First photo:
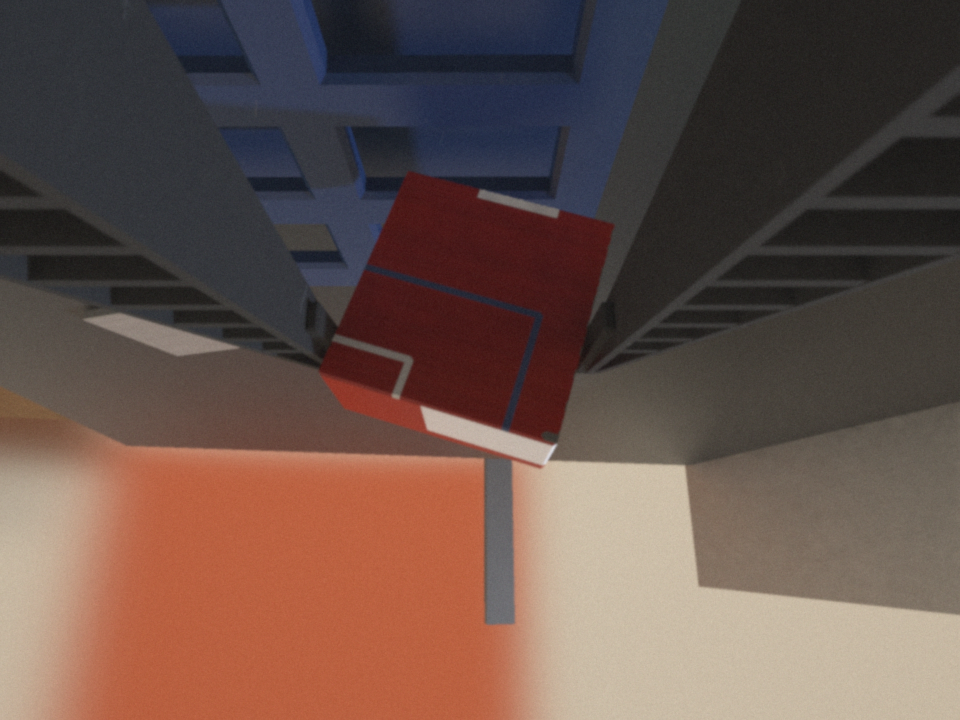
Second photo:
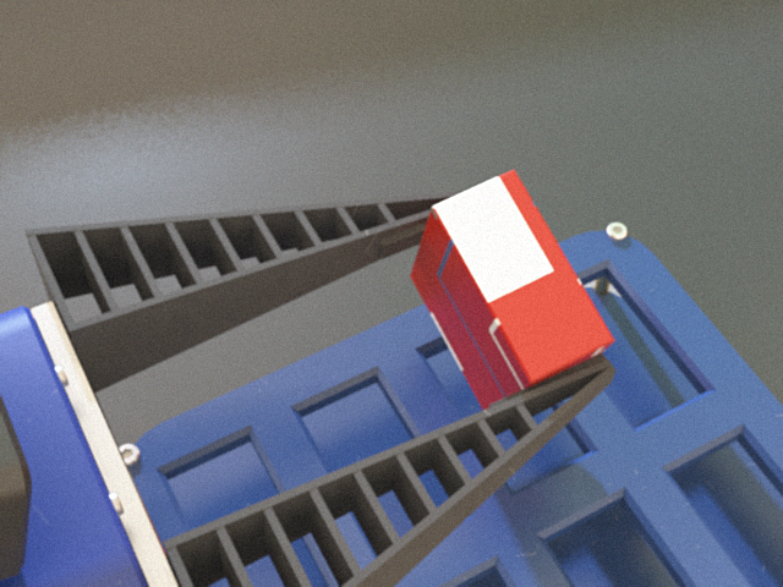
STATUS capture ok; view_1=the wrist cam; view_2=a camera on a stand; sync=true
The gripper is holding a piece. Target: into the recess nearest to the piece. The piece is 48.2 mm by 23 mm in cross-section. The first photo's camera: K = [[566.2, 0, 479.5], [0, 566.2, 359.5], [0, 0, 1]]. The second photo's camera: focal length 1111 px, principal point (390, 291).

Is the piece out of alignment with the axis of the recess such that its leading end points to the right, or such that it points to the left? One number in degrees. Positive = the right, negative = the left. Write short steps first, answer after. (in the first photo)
Leading end at (507, 225)
50 mm back along its center line: (441, 414)
If it were straight, that would be at (510, 428)
The difference has a component of 69.5 px to the left
At about 4.69 px/mm, that's 69.5 / 4.69 = 14.8 mm
Its back end leans asin(14.8 / 50) = 17° that way, so its leading end points to the right
Answer: 17
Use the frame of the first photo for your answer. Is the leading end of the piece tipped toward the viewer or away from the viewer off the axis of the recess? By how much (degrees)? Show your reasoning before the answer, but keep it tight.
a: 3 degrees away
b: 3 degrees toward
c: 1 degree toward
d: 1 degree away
If it were straight, the piece would be seen about 58° from end-on
It's seen about 55° from end-on
Its back end leans 58 - 55 = 3° toward the viewer, so its leading end points away from the viewer
Answer: a
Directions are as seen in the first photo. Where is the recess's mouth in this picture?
(455, 166)
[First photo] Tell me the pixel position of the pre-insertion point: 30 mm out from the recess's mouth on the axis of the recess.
(453, 273)
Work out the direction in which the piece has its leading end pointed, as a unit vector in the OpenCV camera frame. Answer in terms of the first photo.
[0.30, -0.88, 0.36]
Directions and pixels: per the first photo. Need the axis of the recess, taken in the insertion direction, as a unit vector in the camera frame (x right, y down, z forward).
[0.00, -0.95, 0.31]
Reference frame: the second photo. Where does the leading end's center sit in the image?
(485, 332)
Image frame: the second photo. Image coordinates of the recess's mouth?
(504, 398)
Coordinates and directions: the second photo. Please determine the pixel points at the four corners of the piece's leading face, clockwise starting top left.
(412, 277), (479, 246), (560, 389), (492, 424)
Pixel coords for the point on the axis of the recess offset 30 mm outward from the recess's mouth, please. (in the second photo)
(513, 342)
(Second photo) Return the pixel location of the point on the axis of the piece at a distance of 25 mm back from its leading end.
(501, 306)
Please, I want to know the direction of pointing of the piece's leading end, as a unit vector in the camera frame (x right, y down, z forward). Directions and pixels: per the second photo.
[-0.09, 0.31, 0.95]
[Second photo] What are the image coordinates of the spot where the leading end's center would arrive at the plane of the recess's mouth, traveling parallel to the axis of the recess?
(481, 364)
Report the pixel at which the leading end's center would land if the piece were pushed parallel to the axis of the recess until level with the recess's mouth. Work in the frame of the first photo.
(506, 166)
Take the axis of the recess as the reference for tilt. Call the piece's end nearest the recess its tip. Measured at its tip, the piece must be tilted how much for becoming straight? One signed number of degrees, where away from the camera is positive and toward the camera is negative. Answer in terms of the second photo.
-16°
